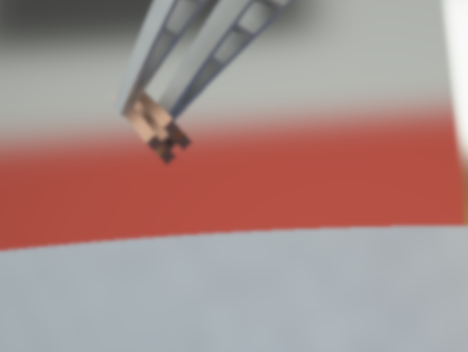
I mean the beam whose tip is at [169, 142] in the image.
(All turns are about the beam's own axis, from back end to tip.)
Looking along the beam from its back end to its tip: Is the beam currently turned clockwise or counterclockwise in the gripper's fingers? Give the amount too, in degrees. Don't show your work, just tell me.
Counterclockwise, 18°
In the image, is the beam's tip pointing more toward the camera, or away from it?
Toward
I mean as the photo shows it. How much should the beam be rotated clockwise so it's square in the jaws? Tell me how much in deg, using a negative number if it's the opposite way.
-18
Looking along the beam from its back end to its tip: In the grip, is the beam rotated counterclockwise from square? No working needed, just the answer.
Yes
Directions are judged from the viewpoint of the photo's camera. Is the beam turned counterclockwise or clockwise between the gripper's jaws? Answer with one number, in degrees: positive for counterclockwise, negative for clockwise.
-18
